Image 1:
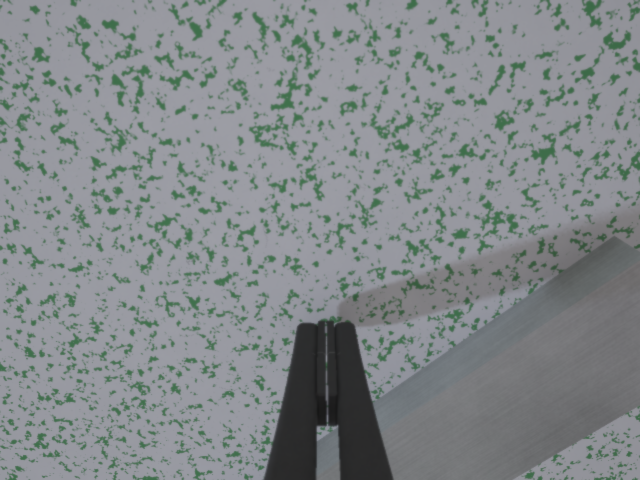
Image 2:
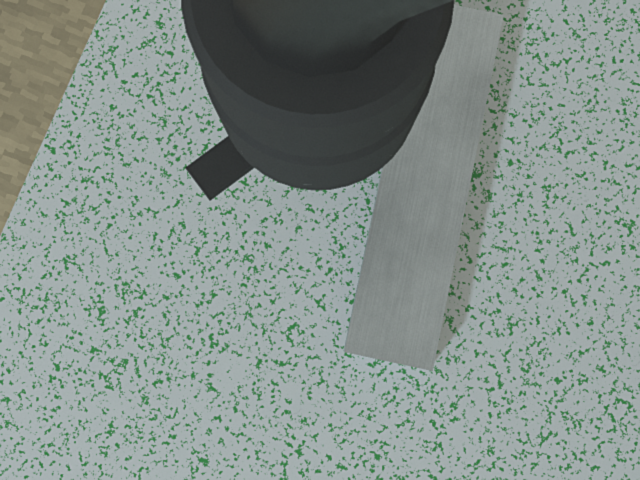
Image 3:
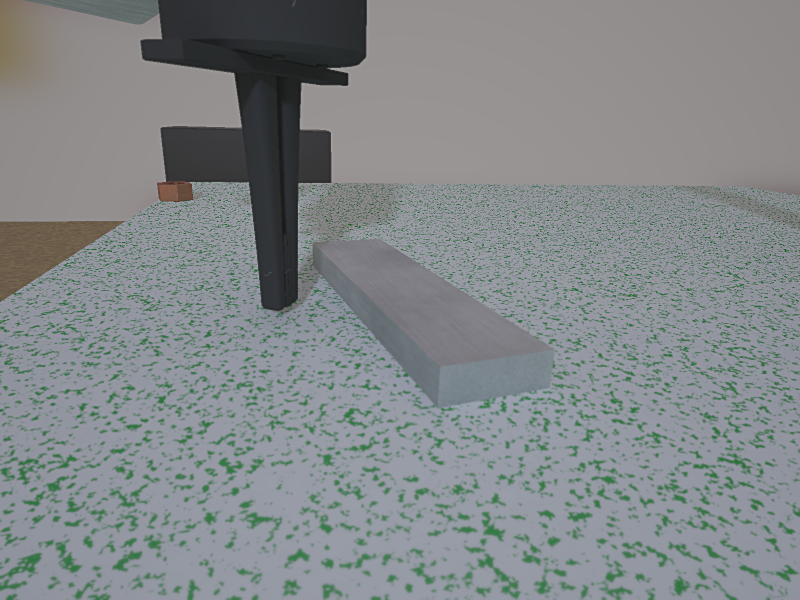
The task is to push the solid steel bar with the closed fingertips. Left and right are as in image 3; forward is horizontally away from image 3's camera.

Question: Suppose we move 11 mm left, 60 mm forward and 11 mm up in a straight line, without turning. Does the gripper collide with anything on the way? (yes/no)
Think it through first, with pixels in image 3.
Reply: Path of the gripper's tip: [280, 304] to [282, 250]
Height above the table: 6 mm to 17 mm
Nothing is in the way.
Answer: no
